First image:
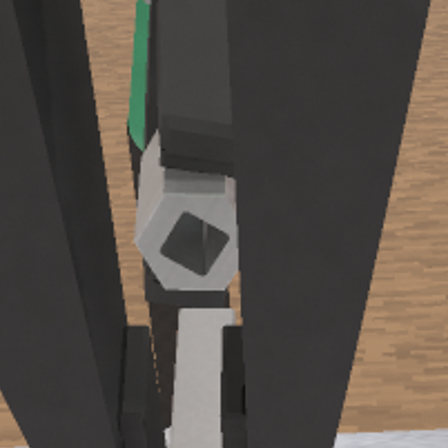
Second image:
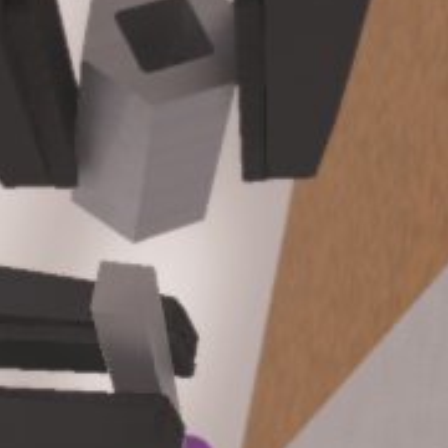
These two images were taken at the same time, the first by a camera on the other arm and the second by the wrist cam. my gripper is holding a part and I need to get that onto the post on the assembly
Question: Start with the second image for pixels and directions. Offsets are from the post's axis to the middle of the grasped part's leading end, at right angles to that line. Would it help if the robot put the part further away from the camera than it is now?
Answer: No

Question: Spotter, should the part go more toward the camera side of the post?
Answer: Yes

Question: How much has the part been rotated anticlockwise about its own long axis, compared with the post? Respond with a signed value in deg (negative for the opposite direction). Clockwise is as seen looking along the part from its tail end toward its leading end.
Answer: 32.6

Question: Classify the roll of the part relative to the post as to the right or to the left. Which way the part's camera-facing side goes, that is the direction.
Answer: Right
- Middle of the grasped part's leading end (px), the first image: (194, 244)
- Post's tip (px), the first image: (208, 330)
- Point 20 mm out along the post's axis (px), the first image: (213, 220)
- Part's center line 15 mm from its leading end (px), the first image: (195, 188)
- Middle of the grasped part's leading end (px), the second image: (142, 179)
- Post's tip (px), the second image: (123, 288)
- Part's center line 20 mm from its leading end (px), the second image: (160, 59)
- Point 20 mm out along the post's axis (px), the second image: (102, 197)
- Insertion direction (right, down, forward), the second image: [0.01, 0.45, 0.89]
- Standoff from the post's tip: 20 mm
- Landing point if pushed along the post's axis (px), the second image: (158, 271)
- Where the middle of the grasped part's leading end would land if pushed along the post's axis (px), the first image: (187, 354)
